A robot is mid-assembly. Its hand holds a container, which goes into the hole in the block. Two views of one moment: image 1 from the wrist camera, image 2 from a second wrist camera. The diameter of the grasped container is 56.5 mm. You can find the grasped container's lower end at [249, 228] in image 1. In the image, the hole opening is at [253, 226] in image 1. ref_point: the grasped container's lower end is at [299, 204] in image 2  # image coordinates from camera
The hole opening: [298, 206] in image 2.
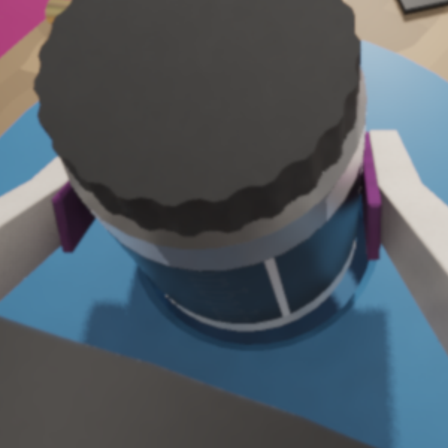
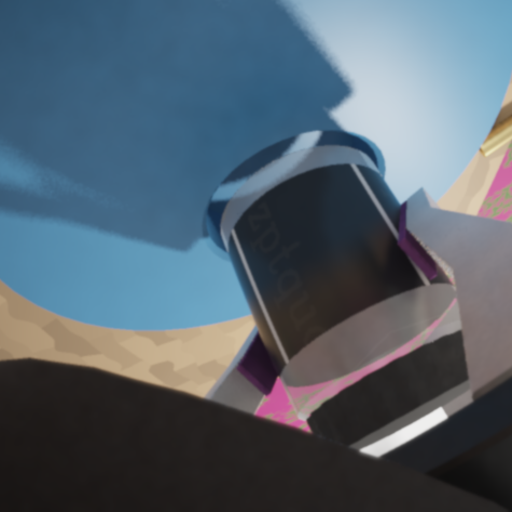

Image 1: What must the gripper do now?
It's lined up and straight, so guide it straight in.
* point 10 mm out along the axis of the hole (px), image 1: [248, 211]
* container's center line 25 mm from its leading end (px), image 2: [330, 264]
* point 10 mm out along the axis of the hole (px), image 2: [309, 229]
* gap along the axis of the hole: 0.2 mm
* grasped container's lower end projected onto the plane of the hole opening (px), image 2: [299, 203]
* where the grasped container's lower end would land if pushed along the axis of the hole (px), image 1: [249, 228]
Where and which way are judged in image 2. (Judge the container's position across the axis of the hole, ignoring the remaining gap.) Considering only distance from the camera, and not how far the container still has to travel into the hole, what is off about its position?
It is too close to the camera
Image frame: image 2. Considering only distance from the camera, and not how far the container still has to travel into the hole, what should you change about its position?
Move it farther from the camera
